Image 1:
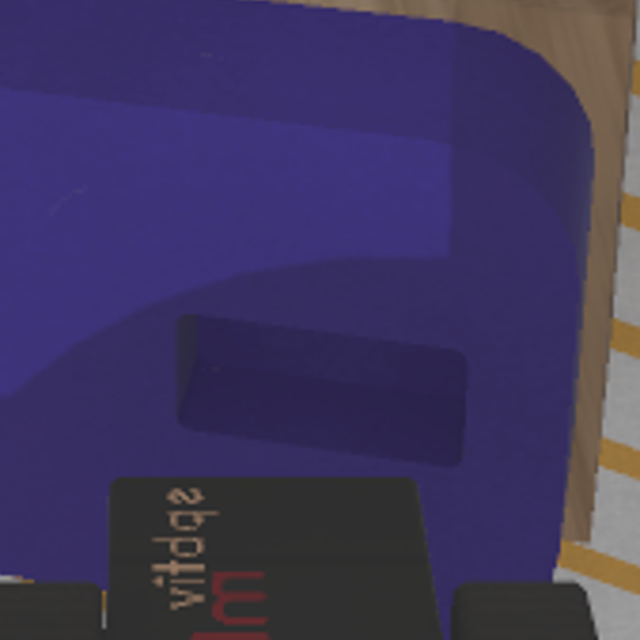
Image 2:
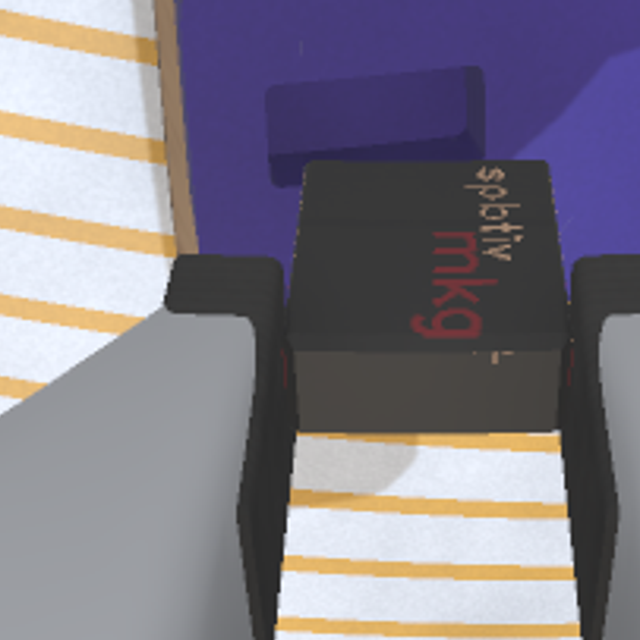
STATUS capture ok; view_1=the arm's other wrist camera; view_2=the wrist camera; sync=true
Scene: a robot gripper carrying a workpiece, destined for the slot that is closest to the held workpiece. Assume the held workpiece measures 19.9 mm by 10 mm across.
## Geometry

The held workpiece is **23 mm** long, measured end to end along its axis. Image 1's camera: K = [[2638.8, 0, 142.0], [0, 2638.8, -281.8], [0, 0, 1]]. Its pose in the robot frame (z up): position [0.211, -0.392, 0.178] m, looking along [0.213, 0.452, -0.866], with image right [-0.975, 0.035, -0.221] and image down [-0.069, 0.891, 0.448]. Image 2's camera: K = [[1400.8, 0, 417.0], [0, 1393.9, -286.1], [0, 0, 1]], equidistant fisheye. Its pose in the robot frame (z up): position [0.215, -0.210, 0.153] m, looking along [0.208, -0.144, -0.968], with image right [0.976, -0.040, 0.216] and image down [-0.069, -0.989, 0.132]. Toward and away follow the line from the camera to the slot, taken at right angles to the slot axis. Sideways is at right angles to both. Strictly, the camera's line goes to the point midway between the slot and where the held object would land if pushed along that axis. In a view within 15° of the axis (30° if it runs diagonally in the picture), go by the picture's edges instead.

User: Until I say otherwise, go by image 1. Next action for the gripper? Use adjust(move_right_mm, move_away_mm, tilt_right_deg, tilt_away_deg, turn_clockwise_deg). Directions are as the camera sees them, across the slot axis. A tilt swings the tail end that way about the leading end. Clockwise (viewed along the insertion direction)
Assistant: adjust(1.4, 0.3, -11, 11, 0)
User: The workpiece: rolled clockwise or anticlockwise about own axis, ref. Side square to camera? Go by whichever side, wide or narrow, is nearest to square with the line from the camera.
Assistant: Clockwise
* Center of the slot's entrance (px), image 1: (319, 390)
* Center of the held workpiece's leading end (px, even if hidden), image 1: (262, 534)
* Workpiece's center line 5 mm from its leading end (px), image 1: (265, 583)
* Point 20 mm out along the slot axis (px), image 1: (268, 601)
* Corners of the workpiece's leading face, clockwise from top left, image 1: (122, 480), (403, 480), (399, 588), (122, 588)
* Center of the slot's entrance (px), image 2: (377, 127)
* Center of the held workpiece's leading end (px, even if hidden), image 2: (427, 203)
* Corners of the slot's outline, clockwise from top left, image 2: (263, 85), (484, 64), (485, 165), (270, 188)
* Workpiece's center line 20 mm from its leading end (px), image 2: (427, 364)
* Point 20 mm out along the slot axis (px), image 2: (425, 227)
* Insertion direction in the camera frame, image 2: [-0.22, -0.13, 0.97]
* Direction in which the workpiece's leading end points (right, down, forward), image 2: [0.00, -0.28, 0.96]
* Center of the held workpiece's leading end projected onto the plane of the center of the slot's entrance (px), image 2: (391, 131)
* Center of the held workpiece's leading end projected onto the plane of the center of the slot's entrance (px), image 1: (300, 382)
